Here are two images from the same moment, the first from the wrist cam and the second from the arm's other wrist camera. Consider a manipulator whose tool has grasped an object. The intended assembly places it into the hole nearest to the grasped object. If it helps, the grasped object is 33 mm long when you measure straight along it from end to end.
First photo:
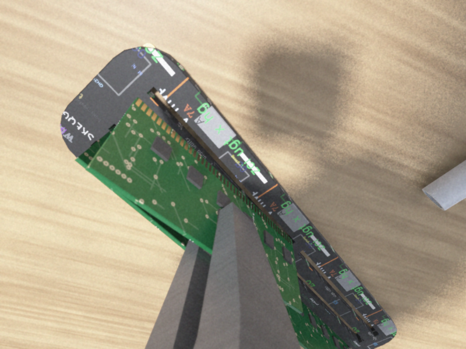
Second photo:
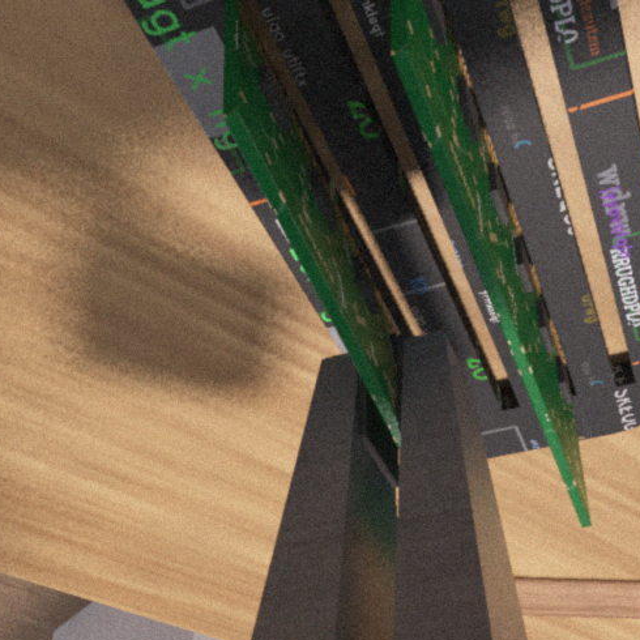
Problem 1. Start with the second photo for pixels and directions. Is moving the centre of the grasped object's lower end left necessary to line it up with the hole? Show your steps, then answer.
Leading end at (371, 289), hole at (367, 249)
Gap along the axis ≈ 6.7 mm
Pushed straight in, it lands at (371, 257)
Its miss has a component of 4.3 px right
Scale that way ≈ 6.59 px/mm
Offset = 4.3 / 6.59 = 0.7 mm
=> yes
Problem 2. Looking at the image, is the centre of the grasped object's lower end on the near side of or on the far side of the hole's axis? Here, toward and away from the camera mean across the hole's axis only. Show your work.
The second photo: leading end at (371, 289), hole at (367, 249)
The first photo: leading end at (230, 184), hole at (232, 179)
Let g be the gap along the axis, d the offset away from the second photo's camera, and s the offset to the right in the second photo
s ≈ 0.6 mm
In the second photo it looks 5.9 mm out along the axis: 0.68 g + 0.73 d = 5.9
In the first photo it looks 2.0 mm out along the axis: 0.49 g - 0.84 d + 0.22 s = 2.0
Solving: g = 6.8 mm, d = 1.7 mm
=> far side
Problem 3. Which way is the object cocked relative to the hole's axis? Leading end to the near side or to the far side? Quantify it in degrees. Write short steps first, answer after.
If it were straight, the object would be seen about 46° from end-on
It's seen about 35° from end-on
Its back end leans 46 - 35 = 11° to the near side, so its leading end points to the far side
=> far side, 11°
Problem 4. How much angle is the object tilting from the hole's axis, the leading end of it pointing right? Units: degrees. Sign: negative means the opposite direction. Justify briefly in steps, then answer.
Leading end at (371, 289)
20 mm back along its center line: (388, 374)
If it were straight, that would be at (369, 396)
The difference has a component of 18.4 px right
At about 7.52 px/mm, that's 18.4 / 7.52 = 2.4 mm
Its back end leans asin(2.4 / 20) = 7° that way, so its leading end points left
=> -7
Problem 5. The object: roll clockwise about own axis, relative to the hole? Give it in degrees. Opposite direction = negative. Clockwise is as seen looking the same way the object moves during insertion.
0
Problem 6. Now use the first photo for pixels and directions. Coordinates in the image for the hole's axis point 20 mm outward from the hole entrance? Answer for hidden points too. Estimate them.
(234, 207)
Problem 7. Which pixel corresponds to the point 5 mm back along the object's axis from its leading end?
(229, 193)
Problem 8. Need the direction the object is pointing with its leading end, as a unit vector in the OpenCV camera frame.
[0.04, -0.66, 0.75]
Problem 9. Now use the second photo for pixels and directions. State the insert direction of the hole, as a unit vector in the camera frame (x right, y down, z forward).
[0.00, -0.78, 0.63]
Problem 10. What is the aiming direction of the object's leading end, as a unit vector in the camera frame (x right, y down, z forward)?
[-0.12, -0.63, 0.77]
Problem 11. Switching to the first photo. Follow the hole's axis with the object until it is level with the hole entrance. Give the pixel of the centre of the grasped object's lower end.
(230, 176)
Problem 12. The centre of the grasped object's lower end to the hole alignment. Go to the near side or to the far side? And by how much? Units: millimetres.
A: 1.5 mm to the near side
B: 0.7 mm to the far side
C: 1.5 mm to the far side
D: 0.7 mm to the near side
C
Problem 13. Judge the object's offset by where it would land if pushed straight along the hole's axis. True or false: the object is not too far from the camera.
True
